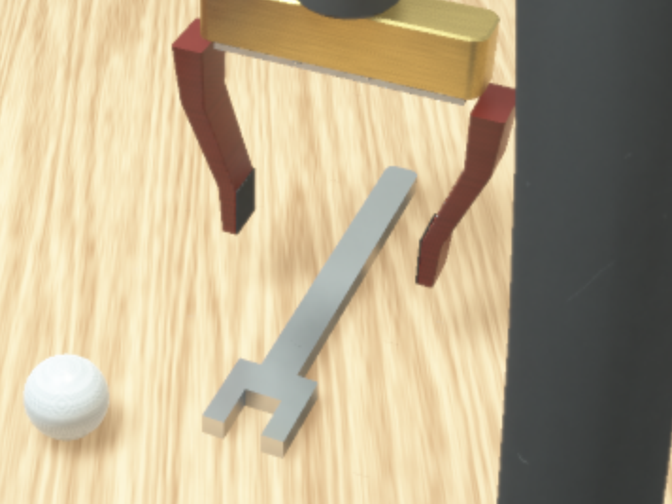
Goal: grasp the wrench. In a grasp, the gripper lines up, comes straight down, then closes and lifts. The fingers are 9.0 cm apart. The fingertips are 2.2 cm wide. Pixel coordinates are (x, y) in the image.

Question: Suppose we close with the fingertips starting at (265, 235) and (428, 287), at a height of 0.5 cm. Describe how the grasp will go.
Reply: It's held firmly, and lifts cleanly.
